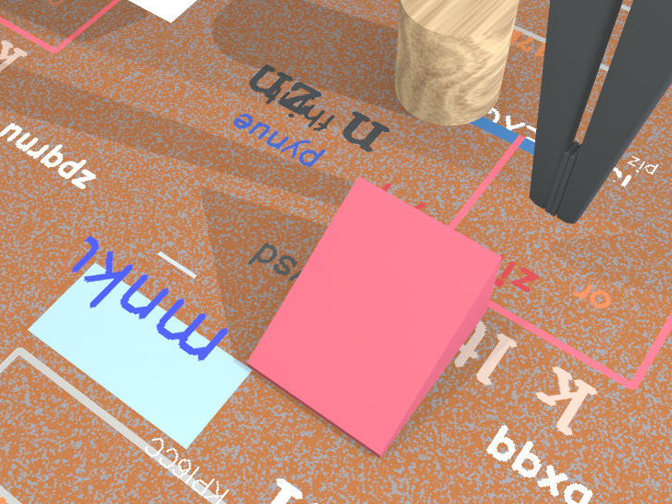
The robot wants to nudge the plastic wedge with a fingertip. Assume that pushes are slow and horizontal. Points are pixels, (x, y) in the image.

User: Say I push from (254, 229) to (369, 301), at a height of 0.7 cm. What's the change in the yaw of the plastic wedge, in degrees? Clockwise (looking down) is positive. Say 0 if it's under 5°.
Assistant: 0
